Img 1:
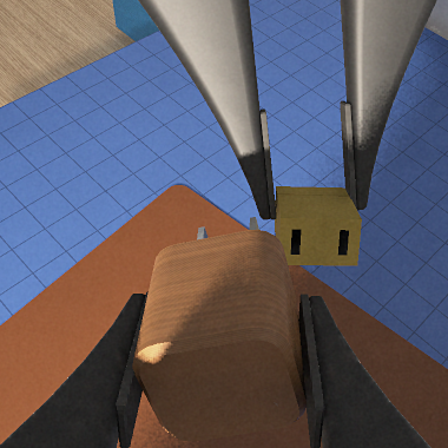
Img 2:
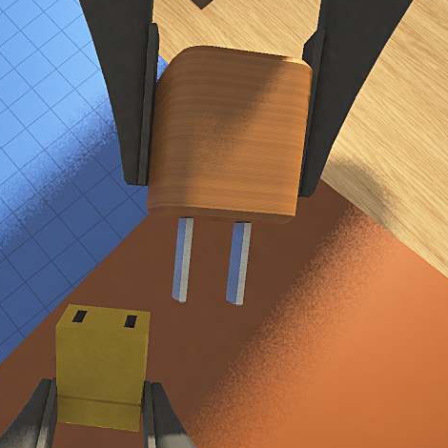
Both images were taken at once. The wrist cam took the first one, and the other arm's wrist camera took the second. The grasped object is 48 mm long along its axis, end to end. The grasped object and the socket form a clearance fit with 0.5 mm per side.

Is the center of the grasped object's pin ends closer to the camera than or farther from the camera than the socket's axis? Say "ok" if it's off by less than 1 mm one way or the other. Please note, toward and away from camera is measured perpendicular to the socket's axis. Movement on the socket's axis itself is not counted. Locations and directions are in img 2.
closer
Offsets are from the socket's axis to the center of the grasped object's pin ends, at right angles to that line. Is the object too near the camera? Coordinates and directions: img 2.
Yes
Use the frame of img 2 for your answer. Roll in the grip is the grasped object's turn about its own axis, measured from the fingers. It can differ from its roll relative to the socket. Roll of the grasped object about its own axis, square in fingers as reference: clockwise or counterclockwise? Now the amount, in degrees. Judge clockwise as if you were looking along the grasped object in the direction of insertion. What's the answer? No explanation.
14 deg counterclockwise
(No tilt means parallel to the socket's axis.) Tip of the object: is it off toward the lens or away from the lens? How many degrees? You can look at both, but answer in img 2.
Toward the lens, 14°
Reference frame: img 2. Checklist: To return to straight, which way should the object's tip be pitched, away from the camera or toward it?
The tip should be pitched 14° away from the camera.
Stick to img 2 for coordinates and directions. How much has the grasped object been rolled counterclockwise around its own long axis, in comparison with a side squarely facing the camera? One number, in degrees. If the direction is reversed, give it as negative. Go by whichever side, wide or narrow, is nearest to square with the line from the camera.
19
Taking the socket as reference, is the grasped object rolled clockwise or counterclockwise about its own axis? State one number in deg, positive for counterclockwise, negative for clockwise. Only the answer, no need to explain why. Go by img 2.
15
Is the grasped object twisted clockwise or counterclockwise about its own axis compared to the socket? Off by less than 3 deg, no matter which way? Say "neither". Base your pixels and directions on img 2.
counterclockwise
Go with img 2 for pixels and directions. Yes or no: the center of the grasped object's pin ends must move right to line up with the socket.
no
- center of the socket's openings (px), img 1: [319, 242]
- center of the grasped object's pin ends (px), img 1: [230, 231]
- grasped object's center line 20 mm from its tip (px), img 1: [227, 286]
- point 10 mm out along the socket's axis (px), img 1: [324, 258]
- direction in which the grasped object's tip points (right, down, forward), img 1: [-0.03, -0.55, 0.84]
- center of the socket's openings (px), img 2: [105, 318]
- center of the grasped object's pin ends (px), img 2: [206, 302]
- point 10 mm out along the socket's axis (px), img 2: [106, 280]
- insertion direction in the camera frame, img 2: [-0.05, 0.92, 0.38]
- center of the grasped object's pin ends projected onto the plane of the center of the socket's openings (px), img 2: [201, 340]
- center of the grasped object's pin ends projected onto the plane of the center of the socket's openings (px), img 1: [231, 217]
